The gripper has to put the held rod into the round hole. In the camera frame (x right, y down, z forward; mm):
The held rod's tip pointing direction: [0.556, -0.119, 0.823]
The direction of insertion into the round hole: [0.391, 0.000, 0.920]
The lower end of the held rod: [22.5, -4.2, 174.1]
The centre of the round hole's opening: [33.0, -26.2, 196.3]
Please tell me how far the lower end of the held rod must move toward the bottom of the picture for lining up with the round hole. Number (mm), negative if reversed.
-22.1
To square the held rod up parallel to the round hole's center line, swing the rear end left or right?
right
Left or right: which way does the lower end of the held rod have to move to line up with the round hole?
right
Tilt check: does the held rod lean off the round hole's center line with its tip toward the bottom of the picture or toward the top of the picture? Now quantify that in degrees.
up, 7 degrees
